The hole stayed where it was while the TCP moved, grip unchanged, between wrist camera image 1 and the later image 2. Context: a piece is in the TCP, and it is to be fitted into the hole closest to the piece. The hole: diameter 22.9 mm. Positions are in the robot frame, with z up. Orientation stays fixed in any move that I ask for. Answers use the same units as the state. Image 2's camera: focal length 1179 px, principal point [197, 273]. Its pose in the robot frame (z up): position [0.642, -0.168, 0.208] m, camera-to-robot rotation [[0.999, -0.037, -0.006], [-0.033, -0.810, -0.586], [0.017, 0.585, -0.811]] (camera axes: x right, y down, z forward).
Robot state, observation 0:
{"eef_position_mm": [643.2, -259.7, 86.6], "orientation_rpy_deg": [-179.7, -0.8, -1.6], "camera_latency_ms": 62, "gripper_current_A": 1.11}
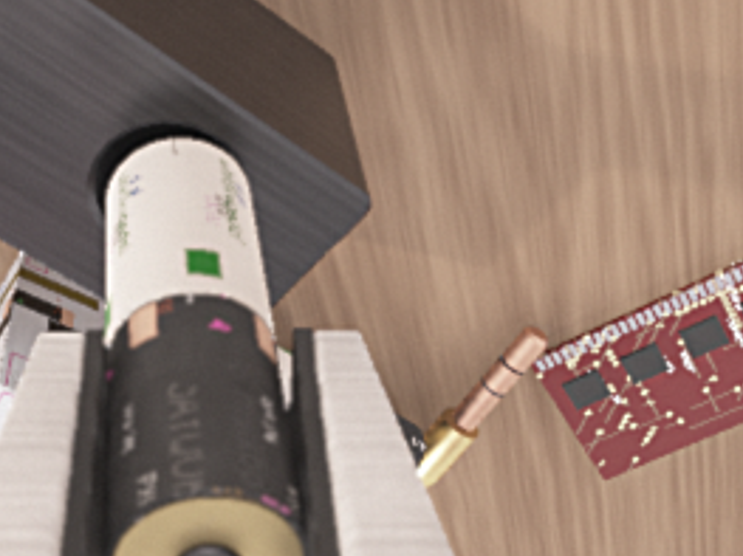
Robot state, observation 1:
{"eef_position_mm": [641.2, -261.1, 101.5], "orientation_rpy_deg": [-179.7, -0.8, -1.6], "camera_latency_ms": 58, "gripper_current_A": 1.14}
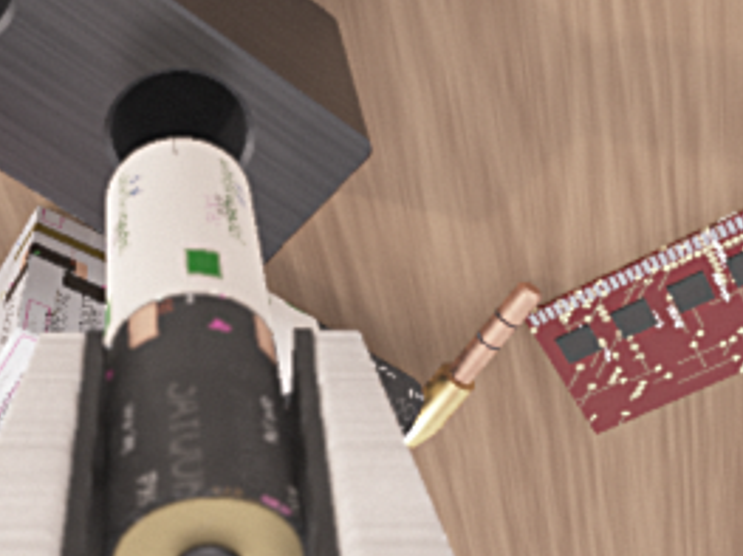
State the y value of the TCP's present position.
-261.1 mm

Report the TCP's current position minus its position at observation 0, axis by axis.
[-2.0, -1.4, 14.9]

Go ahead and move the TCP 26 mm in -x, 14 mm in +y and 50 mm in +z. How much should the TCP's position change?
[-26.0, 14.0, 50.0]
